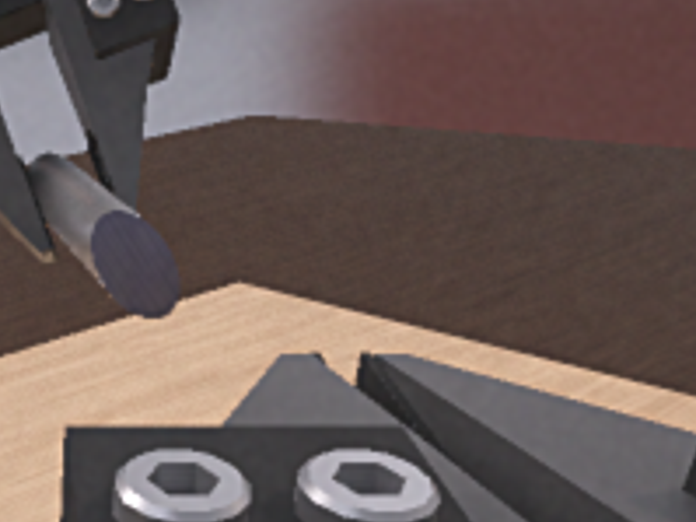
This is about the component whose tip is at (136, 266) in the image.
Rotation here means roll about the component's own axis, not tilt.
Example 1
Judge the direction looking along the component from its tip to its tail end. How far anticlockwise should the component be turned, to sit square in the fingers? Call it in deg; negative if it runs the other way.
-14
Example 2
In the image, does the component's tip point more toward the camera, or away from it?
Toward
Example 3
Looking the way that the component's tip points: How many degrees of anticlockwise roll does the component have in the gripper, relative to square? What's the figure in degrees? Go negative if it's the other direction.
-14
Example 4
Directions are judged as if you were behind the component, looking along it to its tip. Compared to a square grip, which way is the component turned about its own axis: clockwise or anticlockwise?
Clockwise
